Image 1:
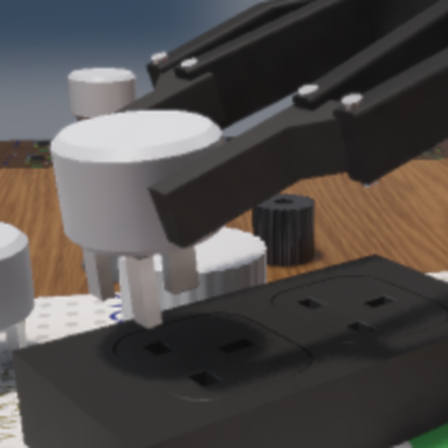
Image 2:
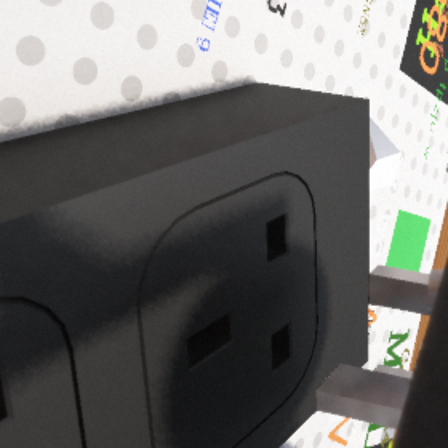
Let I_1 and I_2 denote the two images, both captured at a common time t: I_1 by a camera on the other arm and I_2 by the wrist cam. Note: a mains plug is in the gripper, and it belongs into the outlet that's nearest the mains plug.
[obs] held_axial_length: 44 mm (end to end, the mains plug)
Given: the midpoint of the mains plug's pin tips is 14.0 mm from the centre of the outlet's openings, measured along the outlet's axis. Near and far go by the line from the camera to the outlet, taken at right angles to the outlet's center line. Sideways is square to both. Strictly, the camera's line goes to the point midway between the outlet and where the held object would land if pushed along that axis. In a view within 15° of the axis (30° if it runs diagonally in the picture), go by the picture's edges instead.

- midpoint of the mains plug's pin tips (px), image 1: (157, 298)
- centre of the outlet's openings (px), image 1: (212, 352)
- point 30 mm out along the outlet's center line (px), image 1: (208, 241)
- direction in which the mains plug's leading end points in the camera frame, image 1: [0.04, 0.90, 0.43]
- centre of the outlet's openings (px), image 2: (244, 318)
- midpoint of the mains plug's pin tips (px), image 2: (347, 361)
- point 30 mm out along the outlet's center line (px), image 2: (403, 359)
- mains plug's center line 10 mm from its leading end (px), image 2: (399, 372)
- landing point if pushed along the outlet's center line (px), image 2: (281, 344)
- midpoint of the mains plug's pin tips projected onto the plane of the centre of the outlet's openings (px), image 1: (160, 348)
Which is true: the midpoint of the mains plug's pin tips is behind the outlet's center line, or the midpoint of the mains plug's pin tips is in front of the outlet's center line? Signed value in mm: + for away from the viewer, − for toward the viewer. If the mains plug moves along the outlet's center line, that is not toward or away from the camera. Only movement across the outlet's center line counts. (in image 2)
+13.6
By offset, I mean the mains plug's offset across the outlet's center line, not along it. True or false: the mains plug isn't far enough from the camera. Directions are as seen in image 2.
False
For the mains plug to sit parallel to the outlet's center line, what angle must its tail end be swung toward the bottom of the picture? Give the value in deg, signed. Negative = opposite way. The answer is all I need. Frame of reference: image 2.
+2
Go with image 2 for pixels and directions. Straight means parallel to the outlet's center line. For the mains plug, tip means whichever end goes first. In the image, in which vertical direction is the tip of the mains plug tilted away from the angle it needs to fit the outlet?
Down
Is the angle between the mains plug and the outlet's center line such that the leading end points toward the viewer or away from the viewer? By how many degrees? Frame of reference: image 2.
4 degrees toward
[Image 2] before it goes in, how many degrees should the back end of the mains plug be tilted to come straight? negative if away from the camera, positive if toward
+4°
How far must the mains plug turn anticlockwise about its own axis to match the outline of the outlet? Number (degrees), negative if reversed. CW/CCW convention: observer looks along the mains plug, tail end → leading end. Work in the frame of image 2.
-1
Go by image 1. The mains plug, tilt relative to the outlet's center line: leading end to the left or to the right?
right
